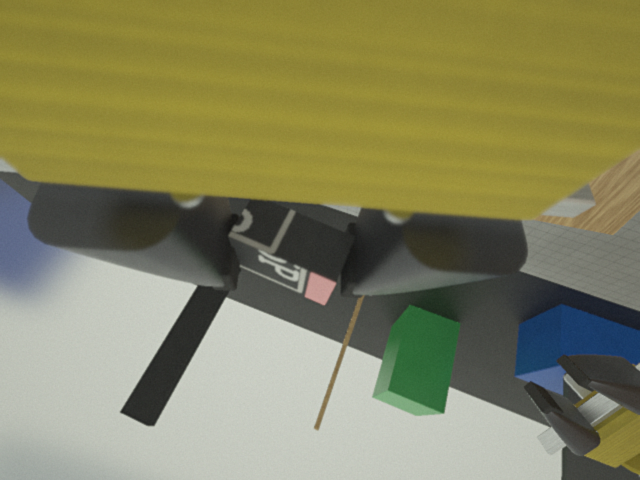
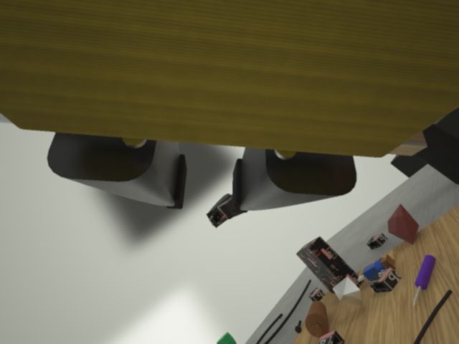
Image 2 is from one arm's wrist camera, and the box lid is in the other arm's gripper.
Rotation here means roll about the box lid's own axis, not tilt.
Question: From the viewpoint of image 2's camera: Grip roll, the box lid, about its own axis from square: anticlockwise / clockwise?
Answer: anticlockwise
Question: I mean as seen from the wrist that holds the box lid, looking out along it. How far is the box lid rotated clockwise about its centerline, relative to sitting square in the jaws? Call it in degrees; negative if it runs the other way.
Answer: +21
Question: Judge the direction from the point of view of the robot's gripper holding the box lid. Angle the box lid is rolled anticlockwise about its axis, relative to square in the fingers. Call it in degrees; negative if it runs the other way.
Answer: -21
